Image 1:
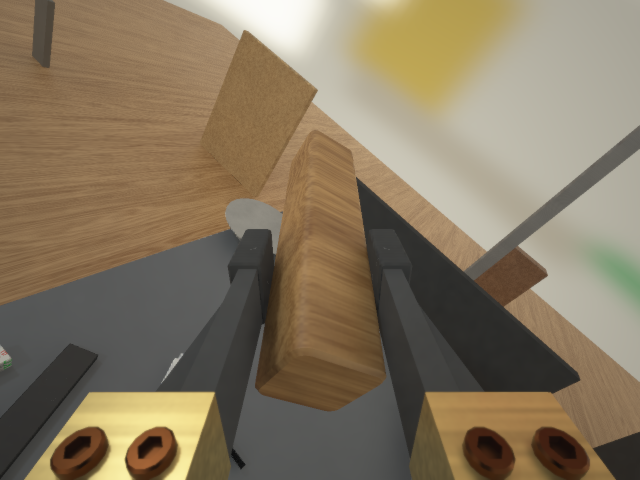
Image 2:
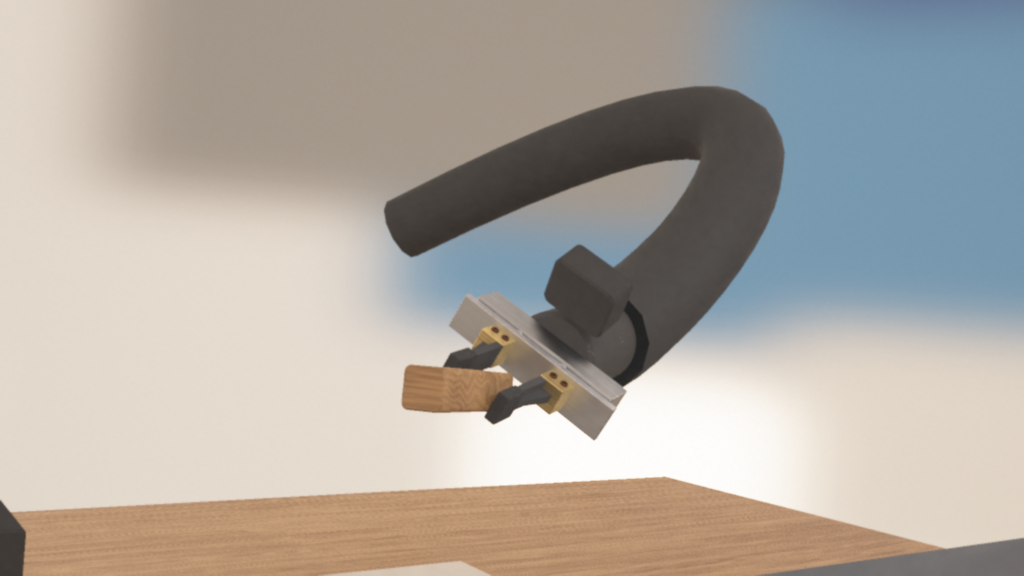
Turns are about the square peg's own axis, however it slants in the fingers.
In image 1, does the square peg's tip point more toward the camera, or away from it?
away
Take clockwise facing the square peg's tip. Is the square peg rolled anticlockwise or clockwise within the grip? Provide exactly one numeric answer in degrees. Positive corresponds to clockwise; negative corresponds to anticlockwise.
-32
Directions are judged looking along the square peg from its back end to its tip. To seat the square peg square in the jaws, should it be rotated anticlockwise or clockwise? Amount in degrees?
32° anticlockwise
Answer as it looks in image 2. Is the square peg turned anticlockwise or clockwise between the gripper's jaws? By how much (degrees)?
32° anticlockwise
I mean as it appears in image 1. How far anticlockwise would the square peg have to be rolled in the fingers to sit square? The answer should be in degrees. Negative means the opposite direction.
32
